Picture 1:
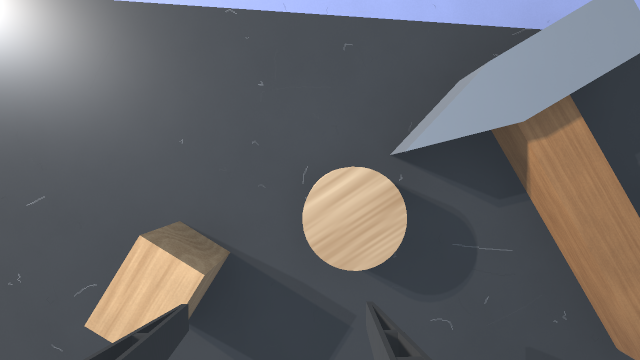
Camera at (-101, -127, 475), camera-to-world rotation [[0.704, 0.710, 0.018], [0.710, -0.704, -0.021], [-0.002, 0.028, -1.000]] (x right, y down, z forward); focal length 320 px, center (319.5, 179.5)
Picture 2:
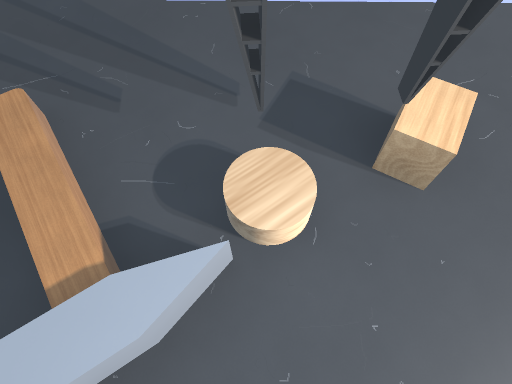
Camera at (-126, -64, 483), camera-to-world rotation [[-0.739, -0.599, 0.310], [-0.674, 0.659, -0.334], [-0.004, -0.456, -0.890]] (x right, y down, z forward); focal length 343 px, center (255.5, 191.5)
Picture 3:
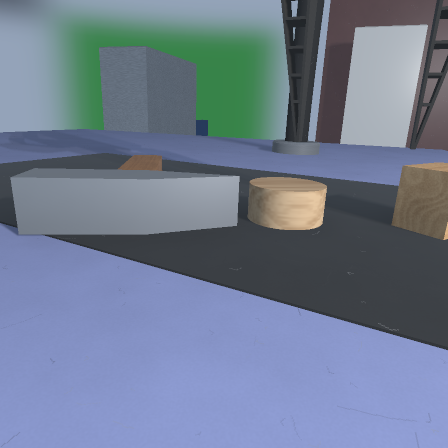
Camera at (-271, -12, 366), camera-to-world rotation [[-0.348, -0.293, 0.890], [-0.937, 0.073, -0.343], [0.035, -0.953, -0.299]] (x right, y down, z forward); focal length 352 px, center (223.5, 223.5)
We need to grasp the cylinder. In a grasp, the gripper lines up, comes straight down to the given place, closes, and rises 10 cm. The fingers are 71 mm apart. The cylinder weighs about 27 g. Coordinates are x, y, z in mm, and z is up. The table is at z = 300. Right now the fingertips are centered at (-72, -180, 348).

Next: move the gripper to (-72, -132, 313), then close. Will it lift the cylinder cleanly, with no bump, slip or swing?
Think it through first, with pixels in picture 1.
Open fingertips: (284, 219) and (423, 217)
Their height above the table: 13 mm
Way in: clear.
The fingers overlap it by 11 mm from their tips.
Width at the pads: 49 mm
Once gripped, the pads press on it head-on.
Weight: about 27 g
Center of mass: (352, 215), 1 mm horizontally from the middle of where it's gripped
The pads can hold that.
Answer: Yes.
